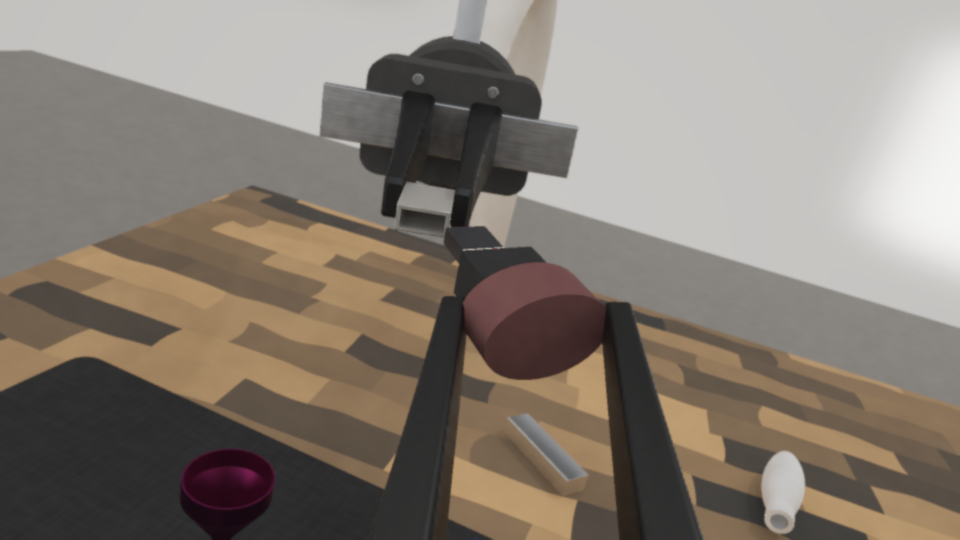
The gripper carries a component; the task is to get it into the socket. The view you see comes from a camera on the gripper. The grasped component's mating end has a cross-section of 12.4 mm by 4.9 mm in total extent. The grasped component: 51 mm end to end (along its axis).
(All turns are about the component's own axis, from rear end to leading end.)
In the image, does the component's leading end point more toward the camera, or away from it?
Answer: Away
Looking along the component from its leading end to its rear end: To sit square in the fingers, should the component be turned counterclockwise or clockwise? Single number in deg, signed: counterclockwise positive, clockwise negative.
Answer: -11.6
